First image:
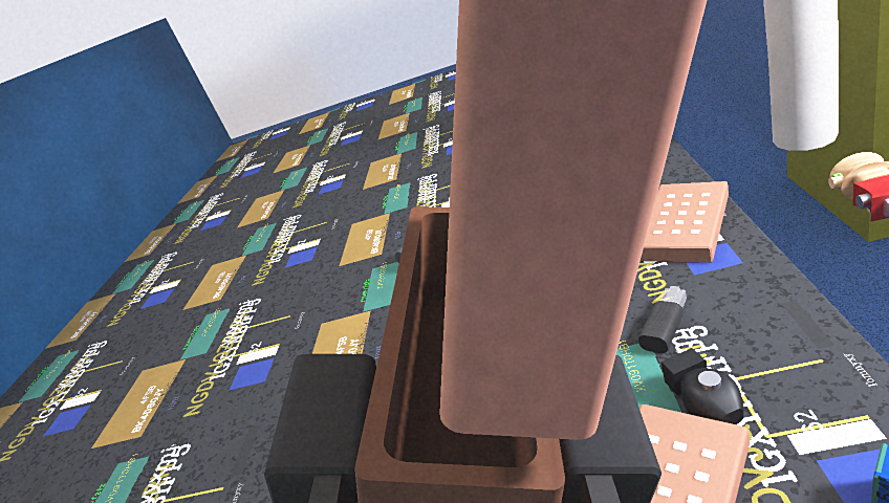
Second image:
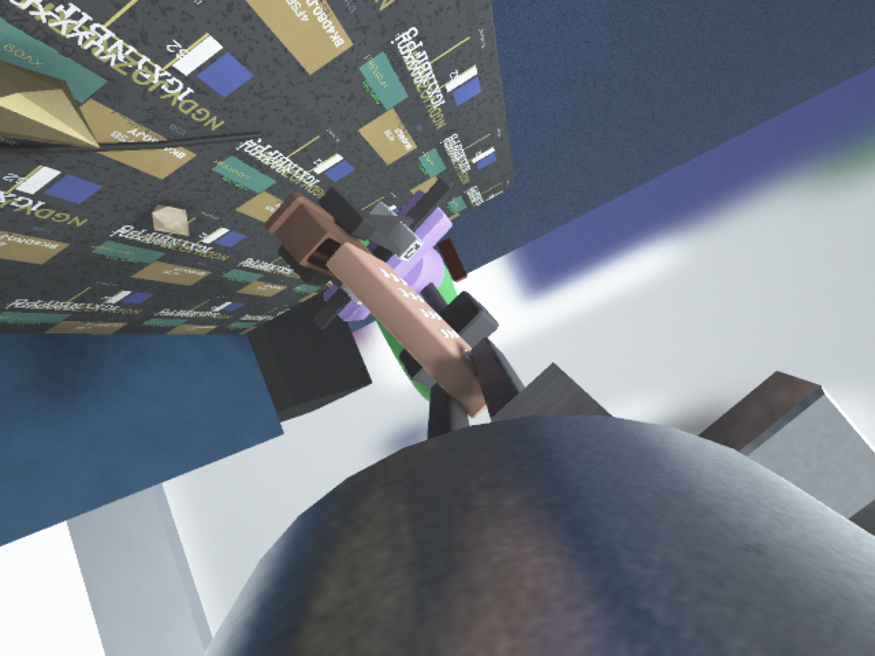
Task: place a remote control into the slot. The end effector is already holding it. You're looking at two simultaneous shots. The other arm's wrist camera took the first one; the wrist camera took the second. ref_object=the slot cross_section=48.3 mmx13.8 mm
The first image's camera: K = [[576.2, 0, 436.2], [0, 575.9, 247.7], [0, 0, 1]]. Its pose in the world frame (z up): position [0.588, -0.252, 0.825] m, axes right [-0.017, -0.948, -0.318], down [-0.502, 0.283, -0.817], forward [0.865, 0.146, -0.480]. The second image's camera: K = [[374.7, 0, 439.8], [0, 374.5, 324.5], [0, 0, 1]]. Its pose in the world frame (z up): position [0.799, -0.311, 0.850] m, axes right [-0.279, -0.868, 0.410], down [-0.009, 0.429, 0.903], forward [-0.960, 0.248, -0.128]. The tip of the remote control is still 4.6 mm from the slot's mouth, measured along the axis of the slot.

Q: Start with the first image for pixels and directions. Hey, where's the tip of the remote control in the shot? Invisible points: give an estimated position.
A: [502, 277]
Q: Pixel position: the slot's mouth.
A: [464, 302]
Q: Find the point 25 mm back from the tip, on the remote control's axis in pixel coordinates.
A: [526, 56]
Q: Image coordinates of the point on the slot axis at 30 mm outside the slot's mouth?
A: [473, 46]
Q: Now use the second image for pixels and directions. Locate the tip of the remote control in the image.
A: [359, 263]
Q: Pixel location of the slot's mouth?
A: [345, 262]
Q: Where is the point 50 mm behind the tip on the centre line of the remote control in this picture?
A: [434, 340]
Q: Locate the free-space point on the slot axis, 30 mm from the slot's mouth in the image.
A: [386, 308]
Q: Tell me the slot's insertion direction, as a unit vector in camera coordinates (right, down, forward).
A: [-0.67, -0.72, 0.20]
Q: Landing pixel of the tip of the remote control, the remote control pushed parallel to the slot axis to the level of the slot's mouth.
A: [352, 256]
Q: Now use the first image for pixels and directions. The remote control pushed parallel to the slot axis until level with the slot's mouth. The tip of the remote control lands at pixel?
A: [500, 310]
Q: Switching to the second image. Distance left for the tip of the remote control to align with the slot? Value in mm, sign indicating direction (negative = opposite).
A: +5
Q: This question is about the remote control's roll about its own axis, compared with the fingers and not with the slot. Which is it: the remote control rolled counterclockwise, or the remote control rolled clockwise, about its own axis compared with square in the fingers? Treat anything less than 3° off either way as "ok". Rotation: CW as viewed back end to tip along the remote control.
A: ok
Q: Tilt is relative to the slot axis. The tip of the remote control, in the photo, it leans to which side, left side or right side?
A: left
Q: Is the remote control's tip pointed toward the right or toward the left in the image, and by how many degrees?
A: Toward the left, 2°
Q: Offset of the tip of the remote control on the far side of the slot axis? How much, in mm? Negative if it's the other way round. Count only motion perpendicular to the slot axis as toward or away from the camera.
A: +1
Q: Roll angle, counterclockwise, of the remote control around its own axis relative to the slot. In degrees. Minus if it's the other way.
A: +1
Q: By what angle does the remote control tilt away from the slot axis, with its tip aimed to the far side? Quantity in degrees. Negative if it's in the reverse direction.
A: -1
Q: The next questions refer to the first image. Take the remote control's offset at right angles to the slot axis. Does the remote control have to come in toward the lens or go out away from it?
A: out
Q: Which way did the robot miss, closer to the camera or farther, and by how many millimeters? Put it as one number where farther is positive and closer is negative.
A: -1 mm
